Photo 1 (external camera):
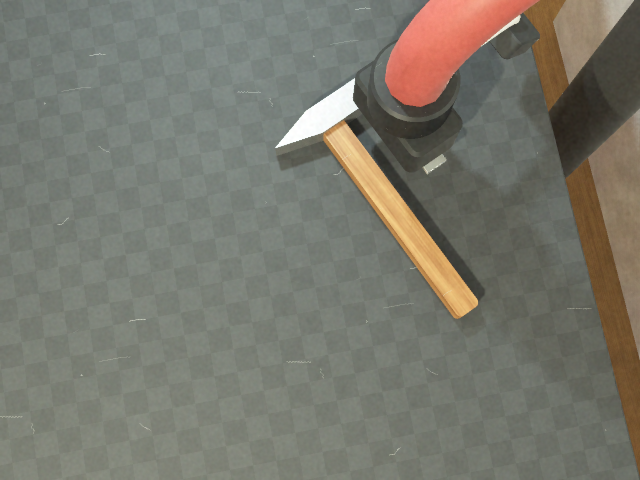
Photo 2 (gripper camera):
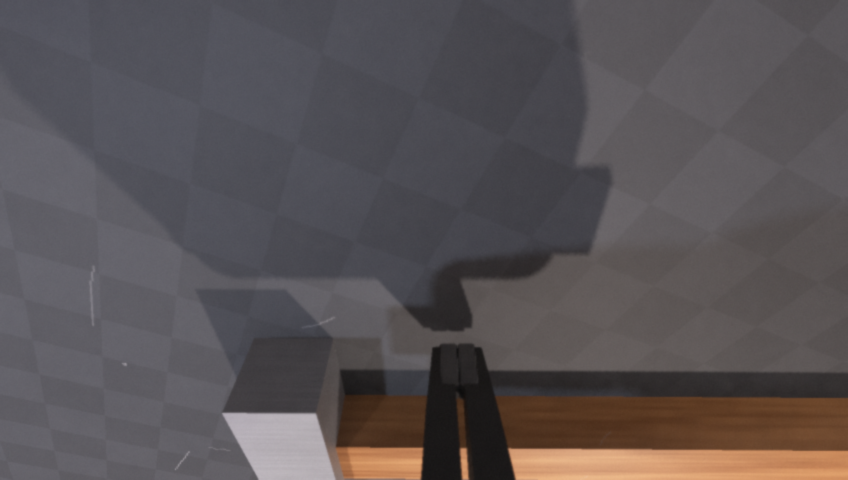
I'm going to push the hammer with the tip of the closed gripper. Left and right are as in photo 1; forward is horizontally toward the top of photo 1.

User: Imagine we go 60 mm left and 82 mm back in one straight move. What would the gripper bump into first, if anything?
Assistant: The hammer
